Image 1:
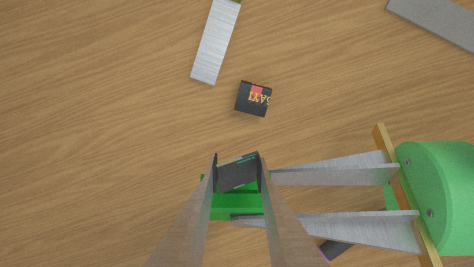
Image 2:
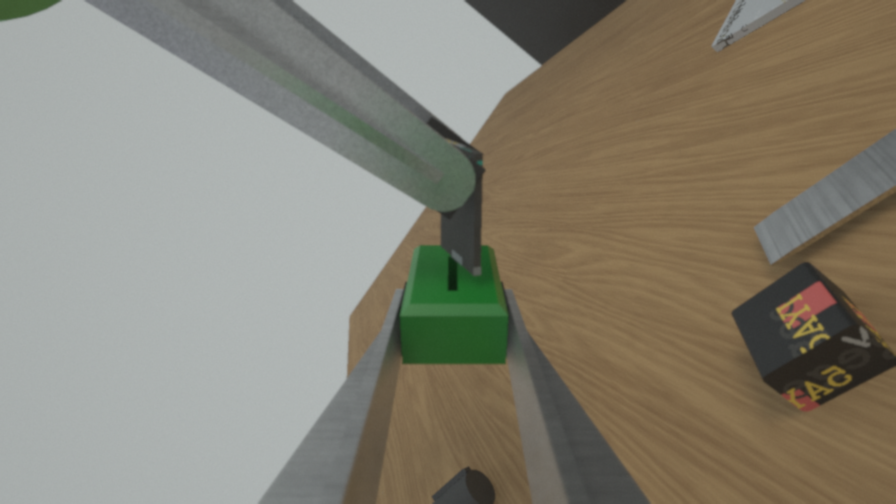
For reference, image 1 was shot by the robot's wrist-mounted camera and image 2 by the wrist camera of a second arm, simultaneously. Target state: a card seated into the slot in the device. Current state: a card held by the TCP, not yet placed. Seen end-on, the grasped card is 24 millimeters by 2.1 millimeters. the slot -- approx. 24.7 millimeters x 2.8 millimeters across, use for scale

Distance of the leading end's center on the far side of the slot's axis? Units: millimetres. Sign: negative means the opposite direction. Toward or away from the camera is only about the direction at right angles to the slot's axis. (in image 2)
+0.5

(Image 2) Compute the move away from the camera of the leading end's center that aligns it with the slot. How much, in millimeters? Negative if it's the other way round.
-0.5

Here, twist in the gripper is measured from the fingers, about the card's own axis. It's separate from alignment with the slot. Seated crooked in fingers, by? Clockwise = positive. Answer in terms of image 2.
-22°

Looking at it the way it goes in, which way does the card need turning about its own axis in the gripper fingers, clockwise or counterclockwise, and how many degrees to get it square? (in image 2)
22° clockwise

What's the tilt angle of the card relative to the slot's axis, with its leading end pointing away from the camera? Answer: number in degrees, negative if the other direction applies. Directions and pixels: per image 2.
0

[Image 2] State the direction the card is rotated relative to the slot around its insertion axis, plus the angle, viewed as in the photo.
counterclockwise, 22°

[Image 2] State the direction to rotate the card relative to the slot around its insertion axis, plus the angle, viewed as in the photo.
clockwise, 22°

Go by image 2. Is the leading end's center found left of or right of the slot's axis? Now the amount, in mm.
right, 1.8 mm

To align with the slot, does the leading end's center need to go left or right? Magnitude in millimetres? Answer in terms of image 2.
left, 1.8 mm
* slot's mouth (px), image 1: (237, 191)
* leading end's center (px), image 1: (237, 186)
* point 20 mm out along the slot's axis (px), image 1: (238, 176)
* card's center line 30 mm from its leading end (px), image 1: (237, 160)
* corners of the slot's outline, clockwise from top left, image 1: (218, 189), (257, 189), (257, 193), (218, 193)
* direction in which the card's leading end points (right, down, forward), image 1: [-0.01, 0.61, 0.79]
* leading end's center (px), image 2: (459, 260)
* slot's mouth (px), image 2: (452, 272)
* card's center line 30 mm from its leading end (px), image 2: (459, 153)
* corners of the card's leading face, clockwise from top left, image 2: (440, 247), (447, 246), (480, 275), (473, 276)
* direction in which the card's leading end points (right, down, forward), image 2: [0.00, 0.93, 0.36]
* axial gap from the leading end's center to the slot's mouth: 3.5 mm
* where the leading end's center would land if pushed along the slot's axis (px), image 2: (459, 271)
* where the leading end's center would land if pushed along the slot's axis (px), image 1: (237, 188)
